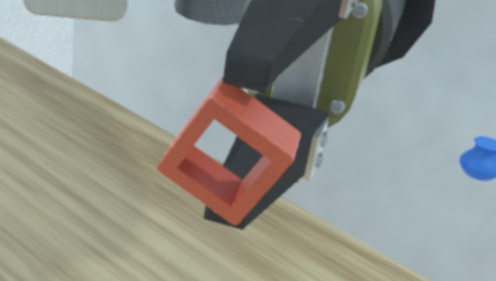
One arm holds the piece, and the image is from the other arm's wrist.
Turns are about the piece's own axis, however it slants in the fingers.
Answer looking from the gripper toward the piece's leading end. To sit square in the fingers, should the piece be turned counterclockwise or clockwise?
clockwise
